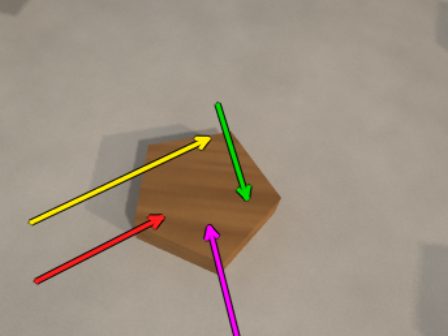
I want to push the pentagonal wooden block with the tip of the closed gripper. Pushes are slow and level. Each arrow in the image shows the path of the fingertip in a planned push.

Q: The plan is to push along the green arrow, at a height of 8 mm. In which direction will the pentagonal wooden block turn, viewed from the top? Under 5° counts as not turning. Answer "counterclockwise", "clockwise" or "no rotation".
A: clockwise
